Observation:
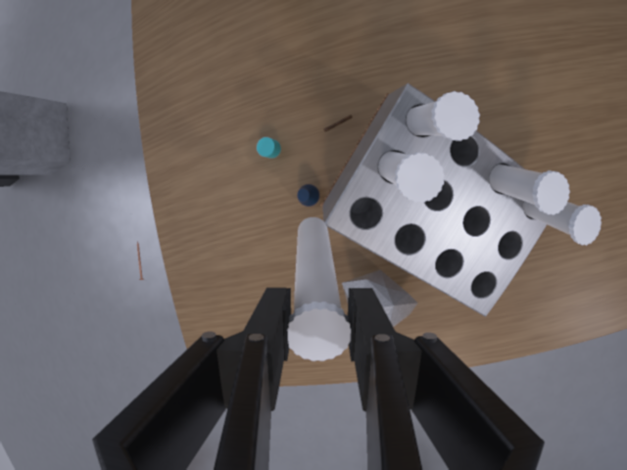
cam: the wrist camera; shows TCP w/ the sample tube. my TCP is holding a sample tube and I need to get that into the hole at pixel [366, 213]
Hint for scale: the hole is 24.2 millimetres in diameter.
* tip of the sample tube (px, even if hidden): (312, 230)
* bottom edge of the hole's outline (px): (365, 229)
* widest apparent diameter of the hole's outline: 32 px
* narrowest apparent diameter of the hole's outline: 31 px
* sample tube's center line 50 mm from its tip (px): (314, 259)
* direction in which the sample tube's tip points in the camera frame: [-0.02, -0.35, 0.94]
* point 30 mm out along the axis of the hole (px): (372, 223)
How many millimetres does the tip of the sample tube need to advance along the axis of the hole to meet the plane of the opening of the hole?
Hard to tell from nearly end-on: about 0 to 16 mm. A look from the side would settle it.
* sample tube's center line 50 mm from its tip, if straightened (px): (311, 252)
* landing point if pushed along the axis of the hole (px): (312, 228)
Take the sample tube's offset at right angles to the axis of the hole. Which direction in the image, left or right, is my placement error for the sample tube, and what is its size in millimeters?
Left, 39.7 mm
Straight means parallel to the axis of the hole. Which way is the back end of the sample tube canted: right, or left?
It's canted right.
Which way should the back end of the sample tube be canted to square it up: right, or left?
It should be canted left.
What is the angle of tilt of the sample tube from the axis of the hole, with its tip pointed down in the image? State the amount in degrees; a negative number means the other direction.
-5
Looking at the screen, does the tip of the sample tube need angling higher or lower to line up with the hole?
Lower
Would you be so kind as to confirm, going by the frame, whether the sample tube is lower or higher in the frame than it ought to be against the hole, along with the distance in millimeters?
Lower, 11.9 mm
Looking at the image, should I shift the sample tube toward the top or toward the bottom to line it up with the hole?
Shift it toward the top of the image.
